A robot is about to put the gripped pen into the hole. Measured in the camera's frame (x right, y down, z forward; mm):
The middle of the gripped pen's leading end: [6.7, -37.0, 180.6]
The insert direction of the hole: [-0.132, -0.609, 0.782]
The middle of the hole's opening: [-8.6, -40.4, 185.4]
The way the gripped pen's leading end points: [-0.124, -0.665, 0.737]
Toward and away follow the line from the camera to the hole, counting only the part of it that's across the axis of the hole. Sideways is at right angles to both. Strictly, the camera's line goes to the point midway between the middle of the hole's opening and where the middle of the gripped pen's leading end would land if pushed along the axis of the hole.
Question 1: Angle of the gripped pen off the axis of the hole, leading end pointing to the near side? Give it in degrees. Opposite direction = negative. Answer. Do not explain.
4

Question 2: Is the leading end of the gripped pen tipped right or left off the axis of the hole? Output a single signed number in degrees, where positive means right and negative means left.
1

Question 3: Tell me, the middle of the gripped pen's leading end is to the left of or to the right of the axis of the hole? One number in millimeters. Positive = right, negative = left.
14.0
